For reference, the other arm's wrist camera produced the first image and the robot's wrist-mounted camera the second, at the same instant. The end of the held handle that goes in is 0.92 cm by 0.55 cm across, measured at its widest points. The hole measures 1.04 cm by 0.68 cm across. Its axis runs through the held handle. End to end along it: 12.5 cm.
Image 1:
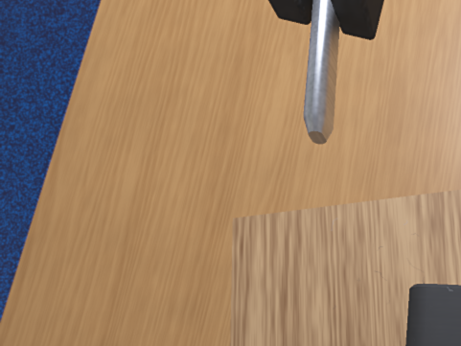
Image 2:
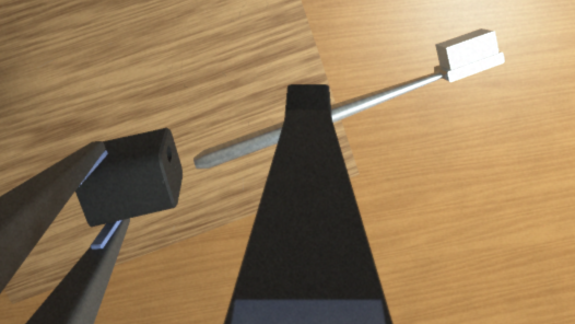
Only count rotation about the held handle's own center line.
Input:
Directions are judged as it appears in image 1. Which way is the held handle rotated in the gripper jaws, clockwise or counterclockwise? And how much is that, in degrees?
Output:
12° counterclockwise

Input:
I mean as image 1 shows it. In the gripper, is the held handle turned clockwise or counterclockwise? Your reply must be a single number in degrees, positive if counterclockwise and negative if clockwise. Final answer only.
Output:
12

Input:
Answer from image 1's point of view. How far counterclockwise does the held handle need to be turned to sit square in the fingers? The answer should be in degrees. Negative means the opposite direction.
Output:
-12

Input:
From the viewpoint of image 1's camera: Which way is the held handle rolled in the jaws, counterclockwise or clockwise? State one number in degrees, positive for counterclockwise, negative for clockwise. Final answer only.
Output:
12
